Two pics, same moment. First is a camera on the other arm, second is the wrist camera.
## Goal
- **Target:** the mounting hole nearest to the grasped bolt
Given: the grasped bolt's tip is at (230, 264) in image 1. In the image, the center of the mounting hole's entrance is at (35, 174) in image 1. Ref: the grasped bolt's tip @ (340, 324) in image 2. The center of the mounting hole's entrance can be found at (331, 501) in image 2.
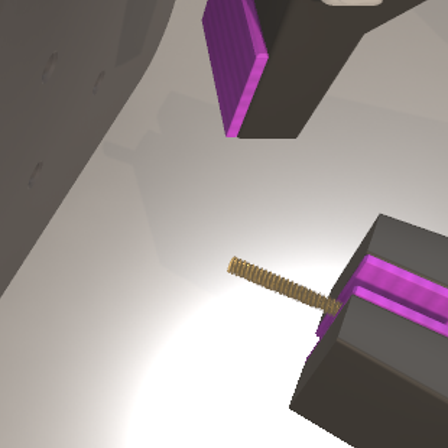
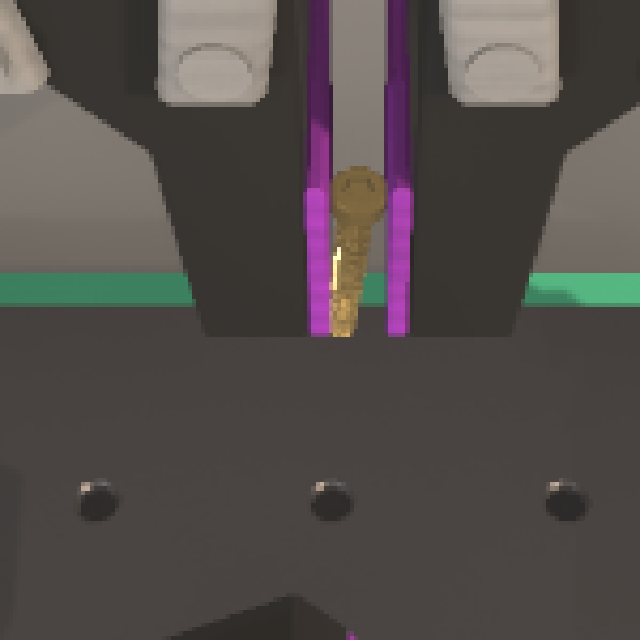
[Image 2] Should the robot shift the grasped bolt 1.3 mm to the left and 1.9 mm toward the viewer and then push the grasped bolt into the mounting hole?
No. That move goes the wrong way. Tilt the grasped bolt's tail end 4 degrees to the left and 9 degrees away from the viewer, pivoting on its leading end. Shift the grasped bolt 1.3 mm to the left and 1.9 mm away from the viewer. Then push it straight in.
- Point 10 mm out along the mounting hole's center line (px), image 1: (87, 198)
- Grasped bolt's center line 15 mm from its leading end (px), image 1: (324, 304)
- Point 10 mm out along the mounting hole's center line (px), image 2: (330, 453)
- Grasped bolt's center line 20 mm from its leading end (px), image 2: (356, 210)
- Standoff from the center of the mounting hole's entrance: 35.6 mm
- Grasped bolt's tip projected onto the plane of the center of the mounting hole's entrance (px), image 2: (343, 516)
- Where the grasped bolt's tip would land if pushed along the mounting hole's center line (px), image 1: (32, 173)
